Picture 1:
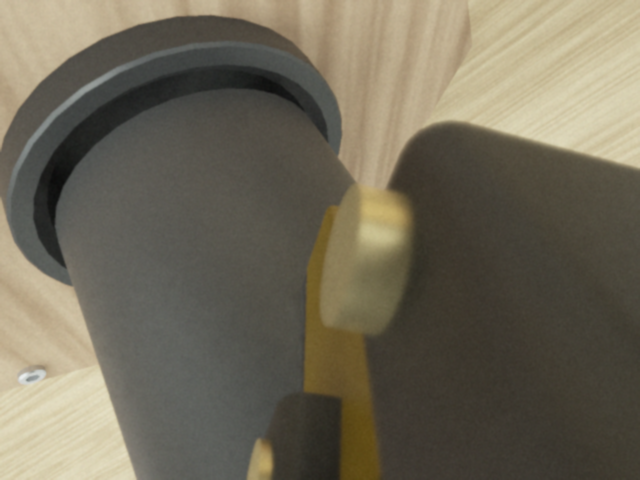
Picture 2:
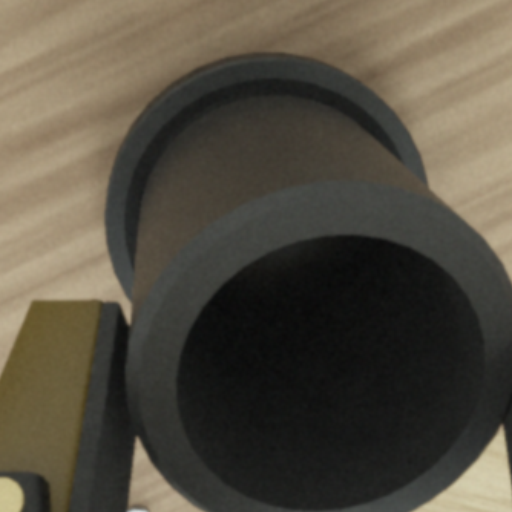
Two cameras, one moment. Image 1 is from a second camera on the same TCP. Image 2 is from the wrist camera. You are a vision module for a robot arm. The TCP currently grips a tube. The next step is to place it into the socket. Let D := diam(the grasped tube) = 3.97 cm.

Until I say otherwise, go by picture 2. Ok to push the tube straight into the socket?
Yes. It's lined up and straight, so guide it straight in.
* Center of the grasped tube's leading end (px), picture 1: [203, 202]
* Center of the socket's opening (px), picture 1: [198, 194]
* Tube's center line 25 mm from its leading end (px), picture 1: [277, 345]
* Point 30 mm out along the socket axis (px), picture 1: [289, 368]
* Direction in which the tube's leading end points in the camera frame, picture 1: [-0.48, -0.75, 0.46]
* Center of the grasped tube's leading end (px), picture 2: [275, 231]
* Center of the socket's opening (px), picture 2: [273, 227]
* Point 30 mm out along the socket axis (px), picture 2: [305, 309]
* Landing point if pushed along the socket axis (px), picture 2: [273, 227]
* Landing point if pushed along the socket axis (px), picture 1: [198, 194]
